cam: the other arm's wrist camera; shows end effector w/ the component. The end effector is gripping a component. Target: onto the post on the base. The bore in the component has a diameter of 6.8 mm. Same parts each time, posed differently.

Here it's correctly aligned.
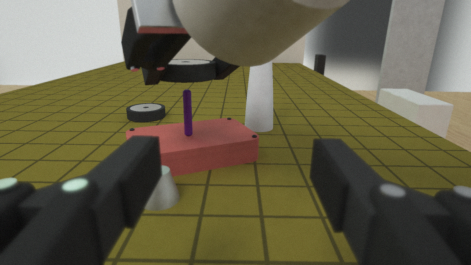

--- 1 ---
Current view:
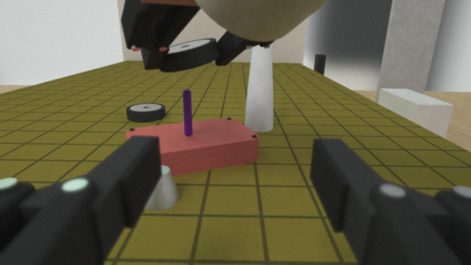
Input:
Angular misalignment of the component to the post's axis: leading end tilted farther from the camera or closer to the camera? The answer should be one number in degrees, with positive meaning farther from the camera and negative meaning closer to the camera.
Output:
4.7
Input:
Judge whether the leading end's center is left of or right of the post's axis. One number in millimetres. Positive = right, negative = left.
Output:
3
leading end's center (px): [189, 62]
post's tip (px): [186, 89]
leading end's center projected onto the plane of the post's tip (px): [190, 91]

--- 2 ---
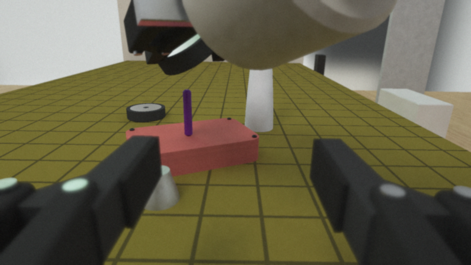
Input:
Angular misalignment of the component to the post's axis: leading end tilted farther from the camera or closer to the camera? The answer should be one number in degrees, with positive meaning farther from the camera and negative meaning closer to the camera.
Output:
15.0
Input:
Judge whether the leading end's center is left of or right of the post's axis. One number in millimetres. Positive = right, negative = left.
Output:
4
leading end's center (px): [191, 56]
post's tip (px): [186, 89]
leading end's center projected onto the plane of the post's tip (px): [192, 92]

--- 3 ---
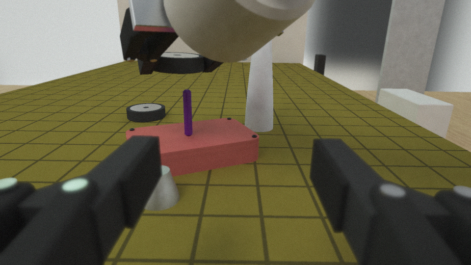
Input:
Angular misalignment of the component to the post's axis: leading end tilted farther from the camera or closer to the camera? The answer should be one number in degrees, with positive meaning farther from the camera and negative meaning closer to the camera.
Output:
1.8
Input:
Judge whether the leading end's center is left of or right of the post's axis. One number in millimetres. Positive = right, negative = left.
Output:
-7
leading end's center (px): [177, 69]
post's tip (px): [186, 89]
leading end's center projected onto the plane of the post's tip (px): [178, 83]

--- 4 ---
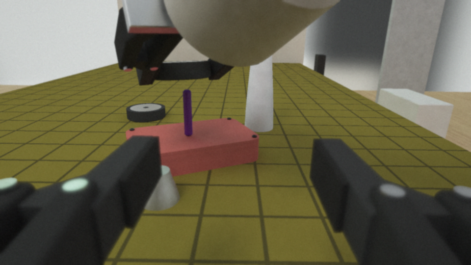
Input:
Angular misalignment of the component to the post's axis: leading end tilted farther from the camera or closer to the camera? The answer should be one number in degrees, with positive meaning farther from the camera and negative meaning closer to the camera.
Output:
-4.5
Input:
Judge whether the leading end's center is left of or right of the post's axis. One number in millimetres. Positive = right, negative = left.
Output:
-4
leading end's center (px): [181, 77]
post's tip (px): [186, 89]
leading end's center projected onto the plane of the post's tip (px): [181, 89]
